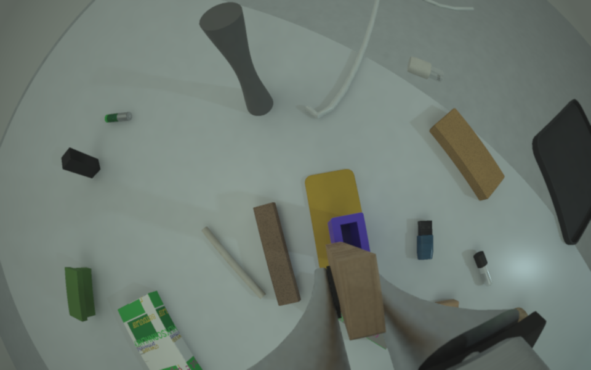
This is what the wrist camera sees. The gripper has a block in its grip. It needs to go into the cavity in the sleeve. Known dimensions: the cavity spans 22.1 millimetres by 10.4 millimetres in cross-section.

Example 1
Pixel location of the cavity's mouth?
(351, 241)
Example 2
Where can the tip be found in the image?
(336, 260)
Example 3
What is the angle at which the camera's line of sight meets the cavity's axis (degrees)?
8
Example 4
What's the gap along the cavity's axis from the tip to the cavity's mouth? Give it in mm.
Can't tell exactly when looking along the axis: about 0 to 4 mm. A side view would help.
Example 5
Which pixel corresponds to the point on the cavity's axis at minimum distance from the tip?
(351, 241)
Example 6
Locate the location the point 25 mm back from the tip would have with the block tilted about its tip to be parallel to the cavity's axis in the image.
(339, 265)
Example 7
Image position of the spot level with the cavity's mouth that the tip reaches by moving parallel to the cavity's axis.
(336, 260)
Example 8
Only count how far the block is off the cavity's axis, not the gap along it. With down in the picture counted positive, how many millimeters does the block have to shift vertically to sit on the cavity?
-11.3 mm
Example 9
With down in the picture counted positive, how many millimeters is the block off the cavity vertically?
11.3 mm
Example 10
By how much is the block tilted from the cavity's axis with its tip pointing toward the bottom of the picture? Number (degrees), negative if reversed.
0
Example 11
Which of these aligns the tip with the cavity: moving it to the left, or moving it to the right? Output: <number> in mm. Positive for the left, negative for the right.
-9.6
